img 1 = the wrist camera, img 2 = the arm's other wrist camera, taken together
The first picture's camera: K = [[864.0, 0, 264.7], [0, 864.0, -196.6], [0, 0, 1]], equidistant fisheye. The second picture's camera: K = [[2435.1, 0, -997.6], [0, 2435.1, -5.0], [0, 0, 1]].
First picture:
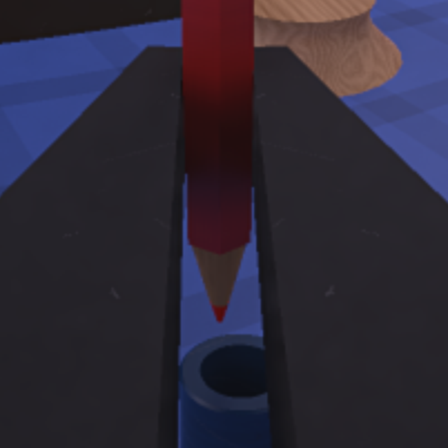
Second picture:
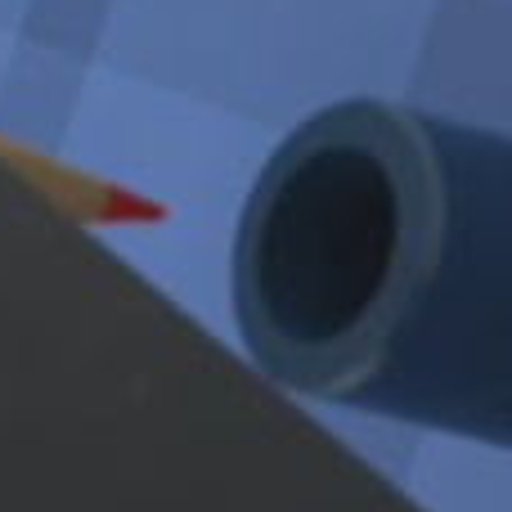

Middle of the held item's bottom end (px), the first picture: [219, 320]
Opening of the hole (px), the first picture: [240, 370]
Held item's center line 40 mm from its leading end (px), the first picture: [217, 20]
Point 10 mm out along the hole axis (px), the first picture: [243, 310]
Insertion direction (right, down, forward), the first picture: [-0.04, 0.99, 0.13]
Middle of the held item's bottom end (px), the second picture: [160, 213]
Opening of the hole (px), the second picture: [324, 243]
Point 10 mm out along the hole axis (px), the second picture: [128, 191]
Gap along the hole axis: 6 mm
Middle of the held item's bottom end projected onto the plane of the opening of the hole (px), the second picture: [275, 243]
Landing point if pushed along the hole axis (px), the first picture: [219, 356]

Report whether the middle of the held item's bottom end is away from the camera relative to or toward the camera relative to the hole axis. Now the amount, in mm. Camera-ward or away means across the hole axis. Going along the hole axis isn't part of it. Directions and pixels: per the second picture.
Away, 4 mm

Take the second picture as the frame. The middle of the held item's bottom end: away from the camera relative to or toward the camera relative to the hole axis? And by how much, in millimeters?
Away, 4 mm

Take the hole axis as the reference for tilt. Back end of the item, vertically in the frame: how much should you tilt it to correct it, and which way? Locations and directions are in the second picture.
4°, up

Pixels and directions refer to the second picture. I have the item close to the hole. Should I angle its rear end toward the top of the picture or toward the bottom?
Top

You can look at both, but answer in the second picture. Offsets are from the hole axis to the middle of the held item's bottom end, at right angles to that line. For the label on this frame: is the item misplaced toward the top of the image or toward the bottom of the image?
Bottom

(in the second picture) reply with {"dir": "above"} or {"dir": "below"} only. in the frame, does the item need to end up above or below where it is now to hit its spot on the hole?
{"dir": "above"}

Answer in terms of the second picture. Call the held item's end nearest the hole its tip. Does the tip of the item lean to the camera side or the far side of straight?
It leans to the far side, by 3°.

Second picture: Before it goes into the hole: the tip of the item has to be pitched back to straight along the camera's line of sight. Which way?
Toward the lens

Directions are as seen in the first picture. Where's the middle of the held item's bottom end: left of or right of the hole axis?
Left

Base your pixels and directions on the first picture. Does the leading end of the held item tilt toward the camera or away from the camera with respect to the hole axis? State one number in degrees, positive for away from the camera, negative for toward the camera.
4

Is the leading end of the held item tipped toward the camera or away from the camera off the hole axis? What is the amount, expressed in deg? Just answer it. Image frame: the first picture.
Away, 4°
